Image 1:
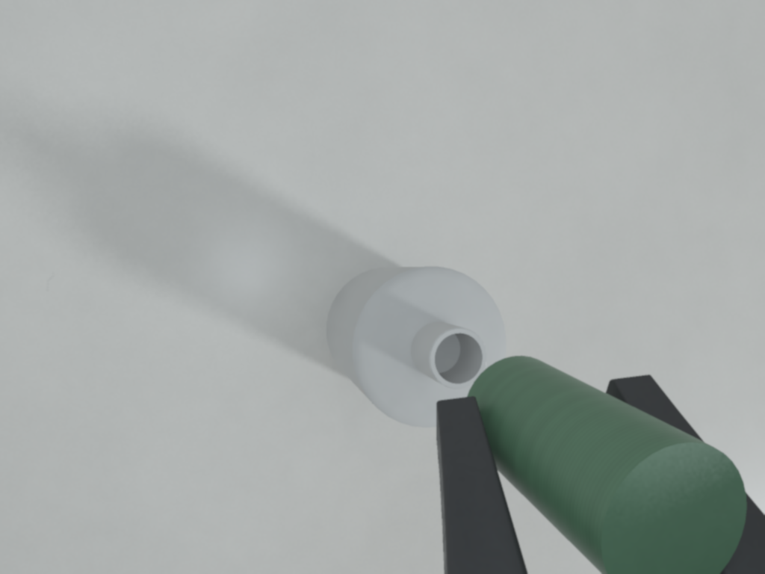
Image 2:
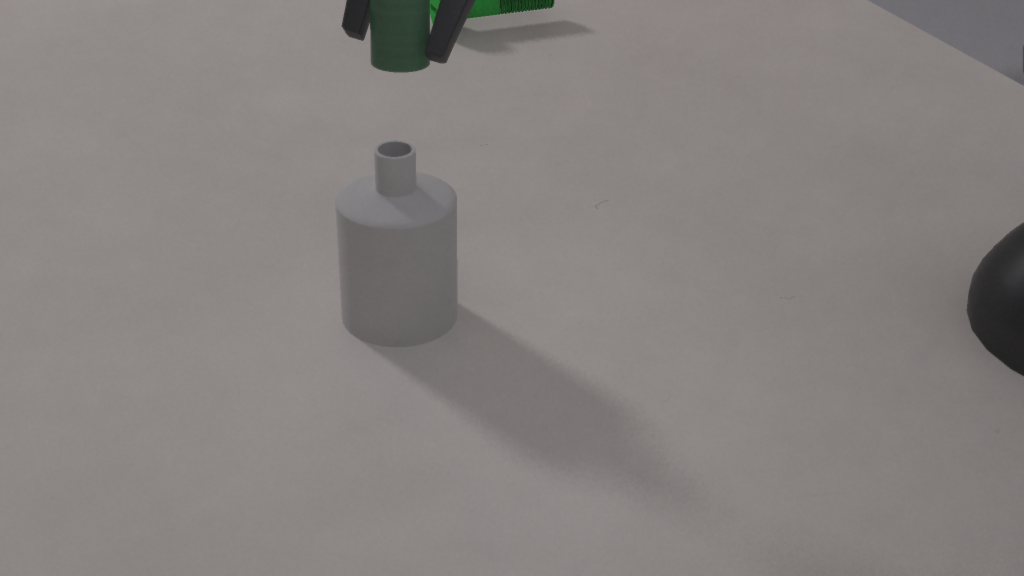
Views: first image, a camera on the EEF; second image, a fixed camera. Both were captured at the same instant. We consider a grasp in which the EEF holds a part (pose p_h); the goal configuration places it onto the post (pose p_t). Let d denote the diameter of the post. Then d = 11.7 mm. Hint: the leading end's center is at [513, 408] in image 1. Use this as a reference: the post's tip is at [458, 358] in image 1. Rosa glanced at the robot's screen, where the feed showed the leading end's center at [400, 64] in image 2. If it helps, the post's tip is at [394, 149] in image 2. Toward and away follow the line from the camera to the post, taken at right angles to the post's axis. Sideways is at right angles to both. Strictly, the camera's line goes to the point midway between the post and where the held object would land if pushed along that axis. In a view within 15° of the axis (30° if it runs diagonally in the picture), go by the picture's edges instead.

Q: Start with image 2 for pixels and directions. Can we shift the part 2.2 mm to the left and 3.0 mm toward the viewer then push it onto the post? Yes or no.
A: No. Swing the part's tail end 6.2° toward the viewer, pivoting on its leading end. Then make that move, and push it straight on.
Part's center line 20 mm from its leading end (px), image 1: [599, 469]
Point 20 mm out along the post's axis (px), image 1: [506, 378]
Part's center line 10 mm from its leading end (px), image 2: [400, 28]
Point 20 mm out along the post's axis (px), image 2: [392, 83]
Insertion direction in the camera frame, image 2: [-0.02, 0.85, 0.53]
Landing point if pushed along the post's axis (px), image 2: [402, 144]
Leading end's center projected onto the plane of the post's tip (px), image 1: [454, 377]
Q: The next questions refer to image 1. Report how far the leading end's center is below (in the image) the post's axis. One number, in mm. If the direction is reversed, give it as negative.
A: 3.6
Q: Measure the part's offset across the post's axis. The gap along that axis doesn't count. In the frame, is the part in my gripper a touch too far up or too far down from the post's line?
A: down
